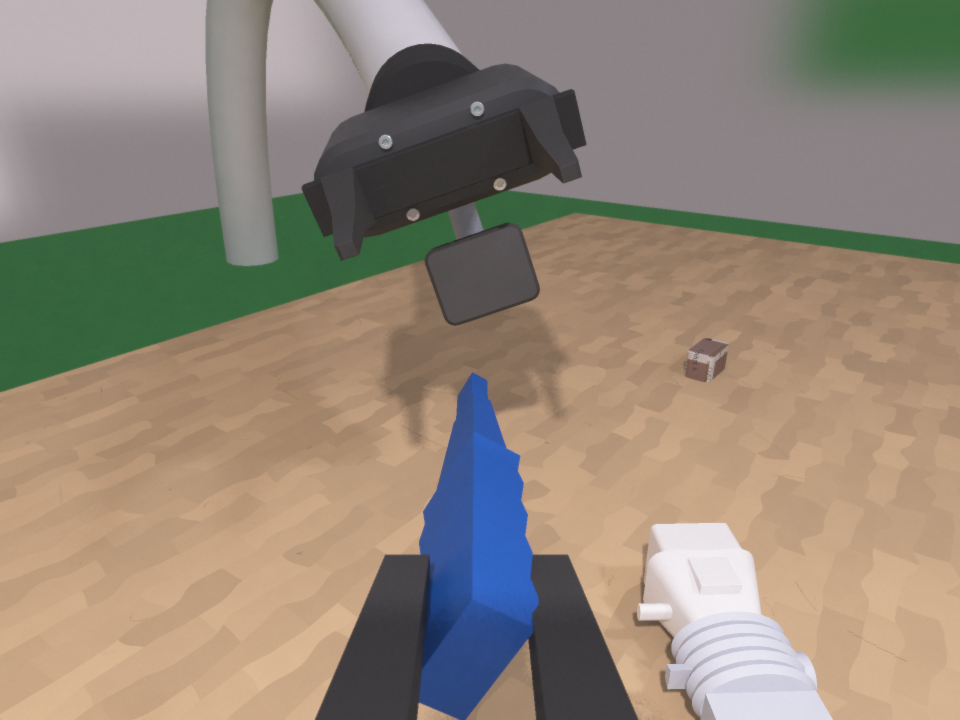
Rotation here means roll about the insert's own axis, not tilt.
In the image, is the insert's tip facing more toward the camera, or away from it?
away
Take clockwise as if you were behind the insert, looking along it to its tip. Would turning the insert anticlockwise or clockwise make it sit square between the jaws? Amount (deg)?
anticlockwise, 29.8 deg
